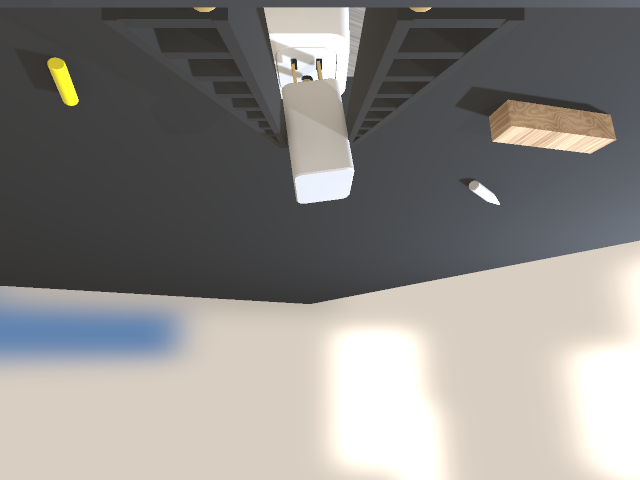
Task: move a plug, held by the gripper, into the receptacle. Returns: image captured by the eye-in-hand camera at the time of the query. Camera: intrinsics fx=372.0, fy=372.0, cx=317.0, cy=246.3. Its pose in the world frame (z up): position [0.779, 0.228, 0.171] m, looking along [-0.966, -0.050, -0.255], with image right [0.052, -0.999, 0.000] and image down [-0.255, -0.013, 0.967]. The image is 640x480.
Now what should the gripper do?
Swing the plug's rear end 8° left, pivoting on its leading end. Move the plug 1.3 mm farther from the camera. Then push it straight in.

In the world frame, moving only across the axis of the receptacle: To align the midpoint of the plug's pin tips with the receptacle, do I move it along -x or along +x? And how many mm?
-x, 1.2 mm

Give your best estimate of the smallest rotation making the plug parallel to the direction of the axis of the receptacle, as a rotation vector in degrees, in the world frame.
[-8, 0, 0]

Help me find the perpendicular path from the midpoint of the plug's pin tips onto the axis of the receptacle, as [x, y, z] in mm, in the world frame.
[-1.2, -0.4, 0.0]

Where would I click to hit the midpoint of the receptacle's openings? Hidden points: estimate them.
(306, 71)

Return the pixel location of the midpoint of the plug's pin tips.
(306, 73)

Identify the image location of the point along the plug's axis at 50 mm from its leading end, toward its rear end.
(319, 160)

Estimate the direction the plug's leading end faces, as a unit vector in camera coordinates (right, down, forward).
[-0.14, -0.96, 0.25]

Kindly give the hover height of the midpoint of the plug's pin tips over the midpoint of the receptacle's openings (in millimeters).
2.2 mm

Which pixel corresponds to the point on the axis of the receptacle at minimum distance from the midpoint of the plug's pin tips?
(306, 75)

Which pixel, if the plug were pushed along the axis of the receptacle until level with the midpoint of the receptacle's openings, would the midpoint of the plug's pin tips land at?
(306, 69)

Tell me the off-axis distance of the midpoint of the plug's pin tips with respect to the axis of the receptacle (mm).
1.3 mm
